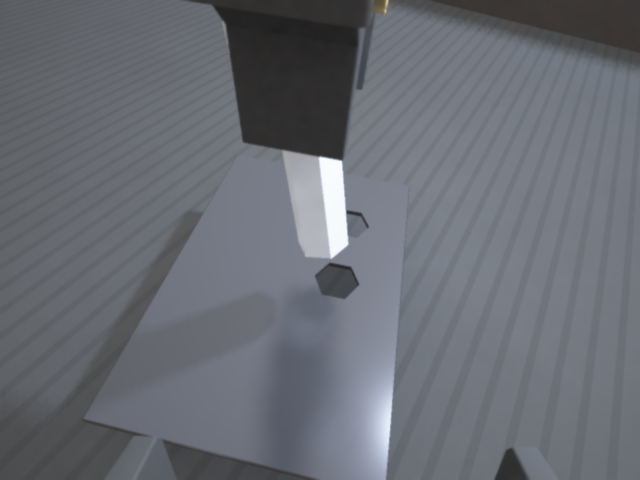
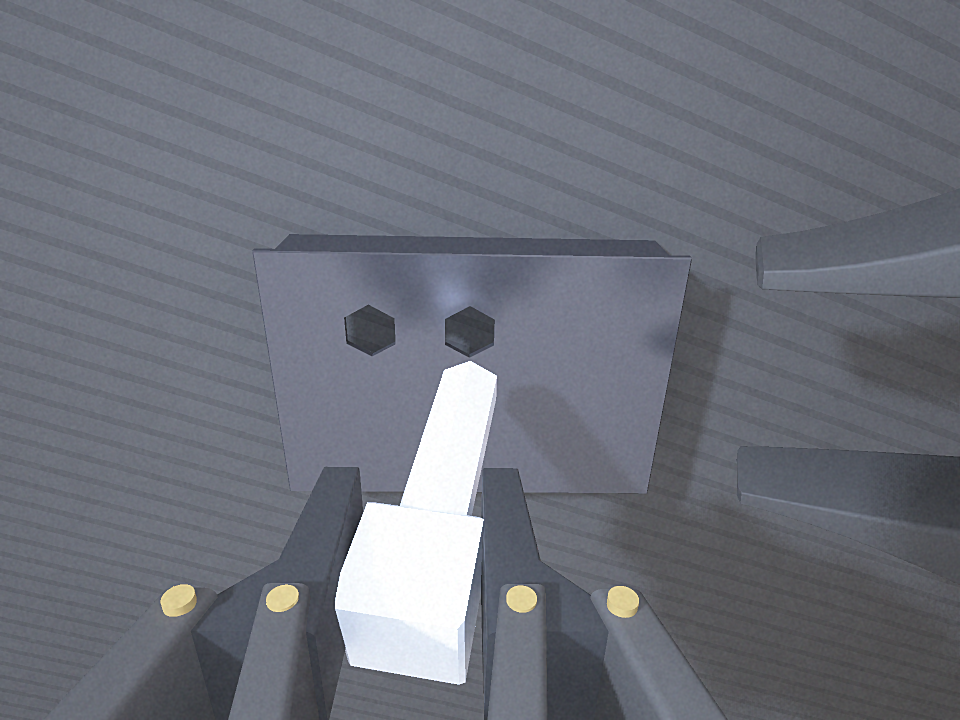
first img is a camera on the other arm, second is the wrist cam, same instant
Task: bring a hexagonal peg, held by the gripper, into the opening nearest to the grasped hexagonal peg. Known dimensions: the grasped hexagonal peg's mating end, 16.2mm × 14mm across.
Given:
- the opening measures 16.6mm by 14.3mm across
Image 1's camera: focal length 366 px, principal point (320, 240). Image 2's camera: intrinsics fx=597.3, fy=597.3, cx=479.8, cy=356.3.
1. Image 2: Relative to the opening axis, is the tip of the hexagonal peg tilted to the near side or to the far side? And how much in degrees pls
Near side, 11°

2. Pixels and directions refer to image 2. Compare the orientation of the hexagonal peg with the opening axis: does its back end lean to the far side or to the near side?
Far side

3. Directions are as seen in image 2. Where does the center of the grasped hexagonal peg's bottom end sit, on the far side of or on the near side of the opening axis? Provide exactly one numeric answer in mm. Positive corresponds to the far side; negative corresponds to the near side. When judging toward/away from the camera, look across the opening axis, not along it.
6.3

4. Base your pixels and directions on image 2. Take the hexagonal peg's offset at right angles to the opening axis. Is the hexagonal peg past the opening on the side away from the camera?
Yes

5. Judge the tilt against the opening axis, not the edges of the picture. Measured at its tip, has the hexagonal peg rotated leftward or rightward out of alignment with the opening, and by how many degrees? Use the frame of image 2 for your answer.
Rightward, 10°

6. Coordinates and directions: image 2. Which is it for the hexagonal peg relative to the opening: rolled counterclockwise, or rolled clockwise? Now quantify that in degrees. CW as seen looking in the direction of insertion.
0°
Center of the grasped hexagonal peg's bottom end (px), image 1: (323, 243)
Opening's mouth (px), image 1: (336, 280)
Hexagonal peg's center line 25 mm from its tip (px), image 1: (313, 173)
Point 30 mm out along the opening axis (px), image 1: (345, 224)
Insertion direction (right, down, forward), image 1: [-0.05, 0.64, 0.77]
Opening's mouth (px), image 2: (469, 332)
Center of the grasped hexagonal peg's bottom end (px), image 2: (470, 384)
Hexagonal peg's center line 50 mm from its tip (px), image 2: (427, 546)
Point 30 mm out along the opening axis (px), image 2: (469, 383)
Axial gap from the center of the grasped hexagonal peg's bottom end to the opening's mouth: 19.5 mm
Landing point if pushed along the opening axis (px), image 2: (470, 351)
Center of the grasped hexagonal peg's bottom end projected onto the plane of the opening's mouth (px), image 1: (319, 277)

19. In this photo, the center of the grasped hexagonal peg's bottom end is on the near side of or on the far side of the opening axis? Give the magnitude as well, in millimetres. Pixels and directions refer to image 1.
Far side, 0.3 mm

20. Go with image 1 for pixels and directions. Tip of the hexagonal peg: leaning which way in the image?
Right

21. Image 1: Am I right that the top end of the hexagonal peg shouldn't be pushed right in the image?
No
